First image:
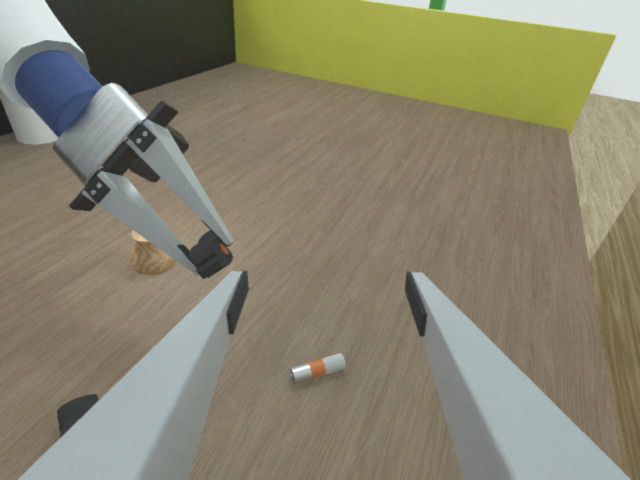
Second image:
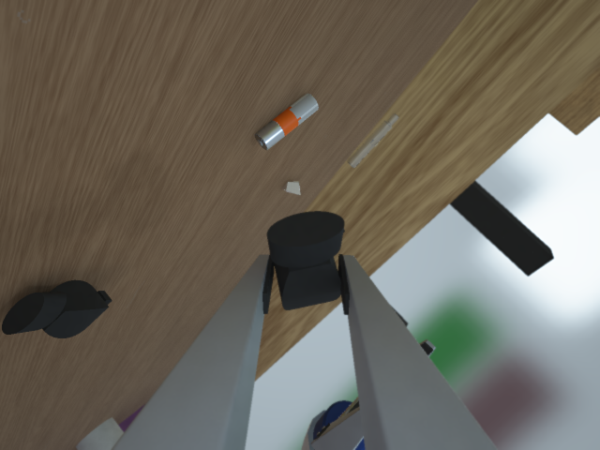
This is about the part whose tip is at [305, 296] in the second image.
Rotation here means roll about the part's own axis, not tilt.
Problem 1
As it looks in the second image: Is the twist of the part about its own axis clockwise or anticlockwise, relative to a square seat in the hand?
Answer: anticlockwise
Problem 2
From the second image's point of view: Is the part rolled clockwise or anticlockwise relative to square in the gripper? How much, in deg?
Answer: anticlockwise, 13 degrees
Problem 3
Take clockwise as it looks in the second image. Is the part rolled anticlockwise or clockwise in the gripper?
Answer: anticlockwise
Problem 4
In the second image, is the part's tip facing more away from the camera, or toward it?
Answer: away
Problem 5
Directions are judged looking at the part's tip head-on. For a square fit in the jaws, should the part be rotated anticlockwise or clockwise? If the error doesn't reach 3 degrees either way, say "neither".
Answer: anticlockwise
